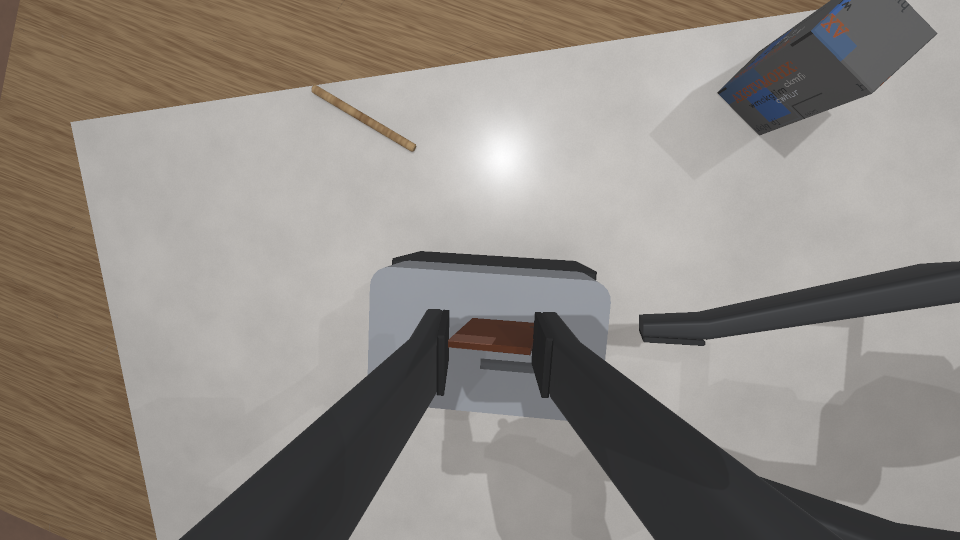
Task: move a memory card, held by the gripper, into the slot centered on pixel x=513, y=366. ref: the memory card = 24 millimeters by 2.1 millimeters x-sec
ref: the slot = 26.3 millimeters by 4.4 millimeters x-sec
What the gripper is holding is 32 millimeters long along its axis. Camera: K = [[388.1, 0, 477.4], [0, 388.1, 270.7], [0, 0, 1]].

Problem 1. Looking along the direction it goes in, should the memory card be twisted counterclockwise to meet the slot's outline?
No.

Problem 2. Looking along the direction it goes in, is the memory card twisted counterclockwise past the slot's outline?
Yes.

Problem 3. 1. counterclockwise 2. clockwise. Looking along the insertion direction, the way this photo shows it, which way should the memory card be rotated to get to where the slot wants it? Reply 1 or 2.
2

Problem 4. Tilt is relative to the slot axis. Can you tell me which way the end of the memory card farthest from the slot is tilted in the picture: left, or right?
Left

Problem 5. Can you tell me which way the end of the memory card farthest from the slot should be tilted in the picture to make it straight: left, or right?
Right

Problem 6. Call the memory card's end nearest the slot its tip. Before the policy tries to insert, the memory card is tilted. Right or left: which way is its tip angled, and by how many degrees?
Right, 8 degrees

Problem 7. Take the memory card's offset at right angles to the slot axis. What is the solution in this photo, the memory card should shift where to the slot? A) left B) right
B

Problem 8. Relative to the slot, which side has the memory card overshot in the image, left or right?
Left

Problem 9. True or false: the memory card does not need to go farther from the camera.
False
